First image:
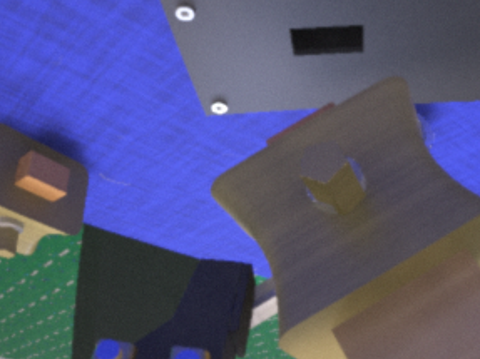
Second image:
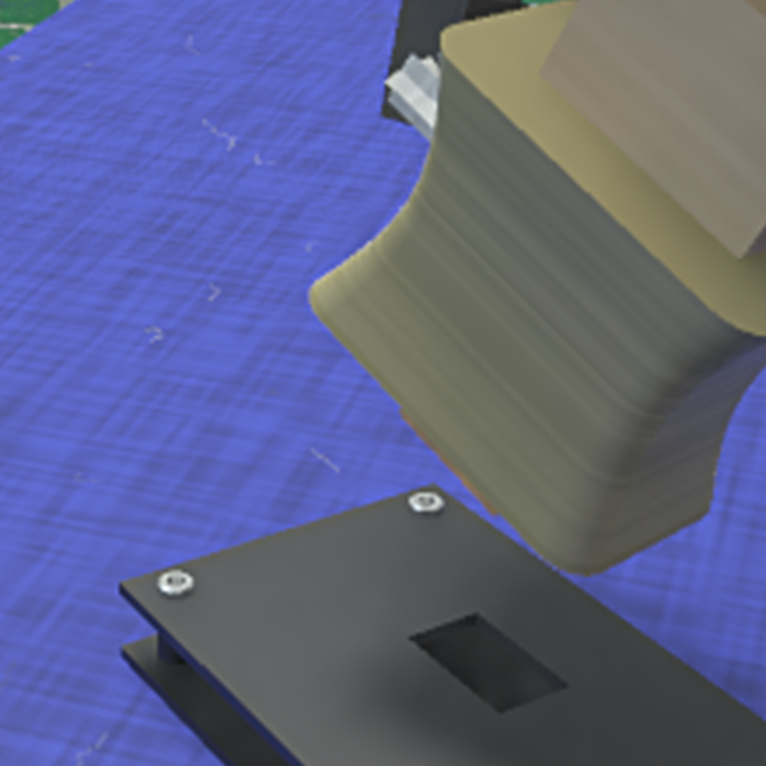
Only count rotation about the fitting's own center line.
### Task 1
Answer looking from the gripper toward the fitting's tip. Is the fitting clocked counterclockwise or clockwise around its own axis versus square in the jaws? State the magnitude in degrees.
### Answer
Counterclockwise, 16 degrees
